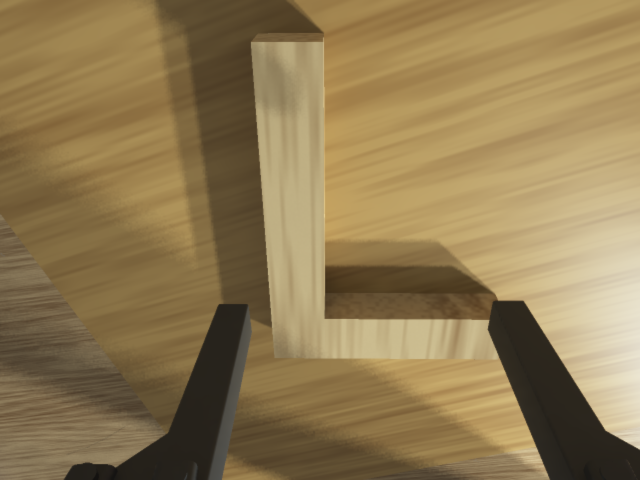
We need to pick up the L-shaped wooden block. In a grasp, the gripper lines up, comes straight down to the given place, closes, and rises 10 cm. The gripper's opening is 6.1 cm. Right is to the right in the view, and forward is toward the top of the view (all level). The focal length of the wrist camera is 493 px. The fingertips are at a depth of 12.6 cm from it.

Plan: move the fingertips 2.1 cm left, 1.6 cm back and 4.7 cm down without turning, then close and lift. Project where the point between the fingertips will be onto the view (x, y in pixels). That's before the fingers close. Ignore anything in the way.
(297, 265)

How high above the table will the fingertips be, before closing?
1.3 cm

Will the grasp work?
Yes.
